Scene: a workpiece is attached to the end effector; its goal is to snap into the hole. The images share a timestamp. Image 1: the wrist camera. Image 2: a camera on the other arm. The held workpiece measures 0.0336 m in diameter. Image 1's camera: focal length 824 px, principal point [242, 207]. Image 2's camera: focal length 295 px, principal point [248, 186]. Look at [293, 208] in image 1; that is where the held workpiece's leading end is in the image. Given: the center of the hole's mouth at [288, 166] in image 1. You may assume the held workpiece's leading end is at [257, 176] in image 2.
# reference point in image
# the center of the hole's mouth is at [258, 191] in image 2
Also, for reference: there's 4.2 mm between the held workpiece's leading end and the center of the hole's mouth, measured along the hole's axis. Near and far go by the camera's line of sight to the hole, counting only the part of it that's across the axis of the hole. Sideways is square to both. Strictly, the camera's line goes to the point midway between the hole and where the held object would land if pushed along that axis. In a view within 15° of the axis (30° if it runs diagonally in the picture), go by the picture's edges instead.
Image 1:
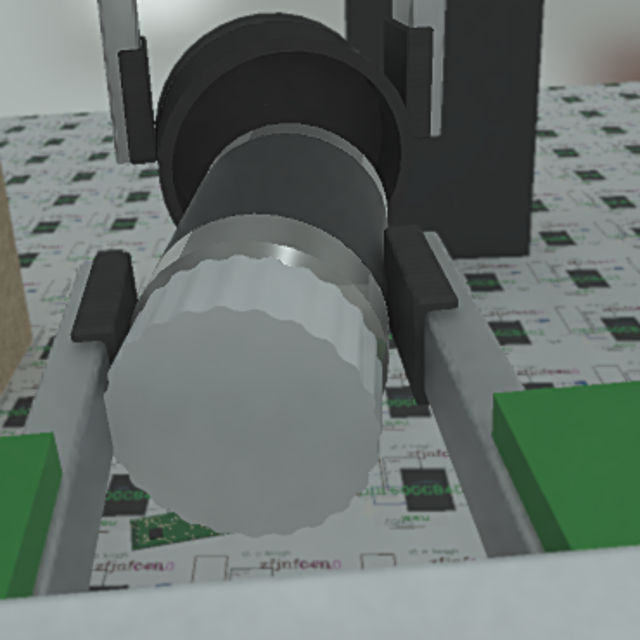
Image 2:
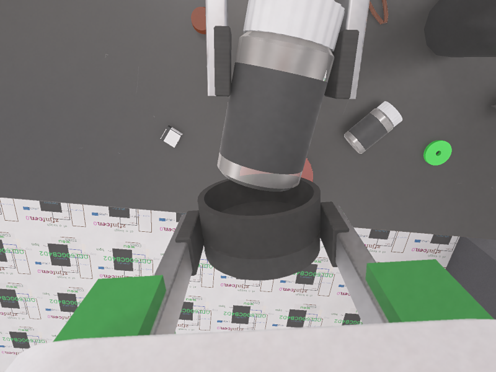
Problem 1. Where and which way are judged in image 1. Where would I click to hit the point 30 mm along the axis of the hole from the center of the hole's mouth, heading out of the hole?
[323, 237]

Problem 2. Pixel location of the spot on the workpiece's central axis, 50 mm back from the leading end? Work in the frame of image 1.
[253, 367]

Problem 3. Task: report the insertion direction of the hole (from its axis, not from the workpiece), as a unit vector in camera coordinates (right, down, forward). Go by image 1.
[-0.12, -0.40, 0.91]

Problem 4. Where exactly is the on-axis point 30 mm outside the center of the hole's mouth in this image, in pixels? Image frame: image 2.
[252, 113]

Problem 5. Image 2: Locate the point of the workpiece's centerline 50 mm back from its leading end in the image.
[287, 42]

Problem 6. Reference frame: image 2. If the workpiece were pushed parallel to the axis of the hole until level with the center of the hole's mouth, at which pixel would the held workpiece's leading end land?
[258, 186]

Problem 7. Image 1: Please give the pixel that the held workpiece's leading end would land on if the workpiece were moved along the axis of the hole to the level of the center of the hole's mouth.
[289, 199]

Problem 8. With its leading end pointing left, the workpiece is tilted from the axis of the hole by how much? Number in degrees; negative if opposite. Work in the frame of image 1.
-15

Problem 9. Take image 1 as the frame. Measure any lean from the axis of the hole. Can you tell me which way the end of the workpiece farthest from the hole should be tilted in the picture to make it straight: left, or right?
Right

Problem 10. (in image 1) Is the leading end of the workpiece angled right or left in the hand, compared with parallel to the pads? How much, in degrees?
right, 10 degrees

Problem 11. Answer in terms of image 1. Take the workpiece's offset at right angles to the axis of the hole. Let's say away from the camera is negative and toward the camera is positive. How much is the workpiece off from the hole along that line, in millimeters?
-6.2 mm

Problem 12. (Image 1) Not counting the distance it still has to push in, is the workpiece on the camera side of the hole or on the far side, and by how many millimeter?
On the far side, 6.2 mm.

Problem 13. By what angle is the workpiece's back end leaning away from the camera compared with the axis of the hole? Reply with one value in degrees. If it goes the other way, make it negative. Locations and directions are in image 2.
-1
